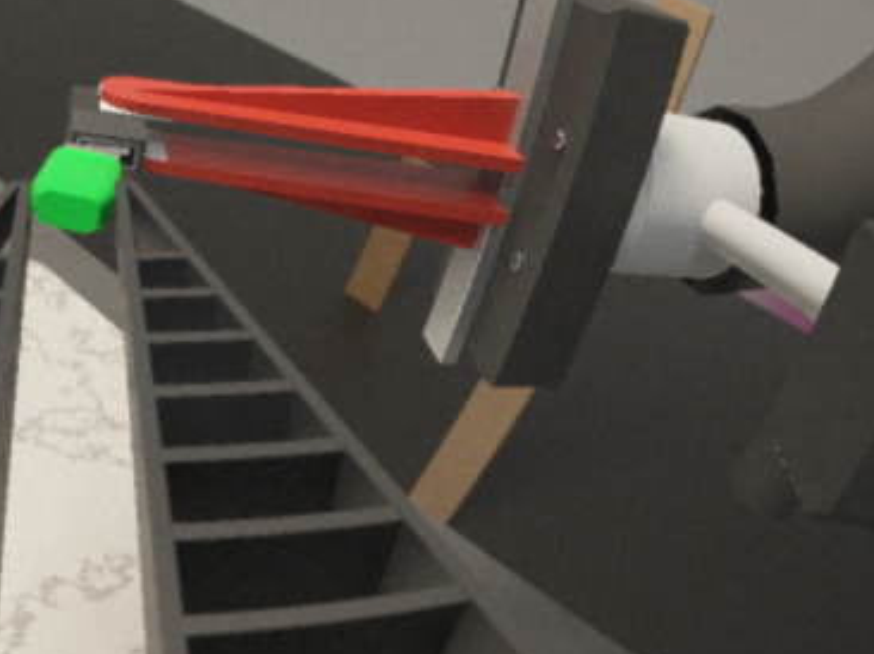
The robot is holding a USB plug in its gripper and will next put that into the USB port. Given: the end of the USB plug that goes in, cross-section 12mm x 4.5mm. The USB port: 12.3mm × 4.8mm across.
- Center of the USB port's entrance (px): [106, 153]
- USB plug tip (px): [91, 157]
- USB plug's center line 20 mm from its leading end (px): [80, 181]
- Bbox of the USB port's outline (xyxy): [76, 139, 136, 167]
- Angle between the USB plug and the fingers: 12°
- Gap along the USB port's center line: 3.0 mm
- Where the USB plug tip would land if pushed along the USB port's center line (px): [91, 152]
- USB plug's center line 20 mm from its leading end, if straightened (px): [93, 196]

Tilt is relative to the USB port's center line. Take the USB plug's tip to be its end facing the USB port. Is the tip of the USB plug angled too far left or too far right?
Too far right

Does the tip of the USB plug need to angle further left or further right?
Further left

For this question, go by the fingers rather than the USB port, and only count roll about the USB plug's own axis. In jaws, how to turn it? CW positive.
-11°

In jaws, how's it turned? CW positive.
+11°

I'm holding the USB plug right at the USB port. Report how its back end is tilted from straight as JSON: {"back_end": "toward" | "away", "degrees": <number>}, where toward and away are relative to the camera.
{"back_end": "toward", "degrees": 9}

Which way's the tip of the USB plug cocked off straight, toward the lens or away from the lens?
Away
